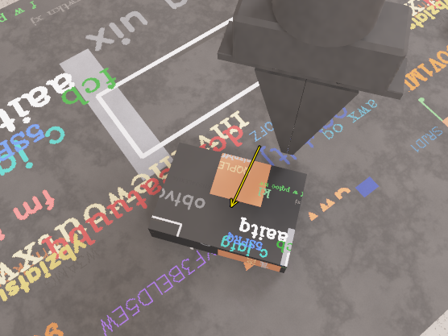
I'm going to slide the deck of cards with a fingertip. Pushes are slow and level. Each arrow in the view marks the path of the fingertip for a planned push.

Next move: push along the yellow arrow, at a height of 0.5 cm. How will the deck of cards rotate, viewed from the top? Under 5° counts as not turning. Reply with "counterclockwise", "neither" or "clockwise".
neither
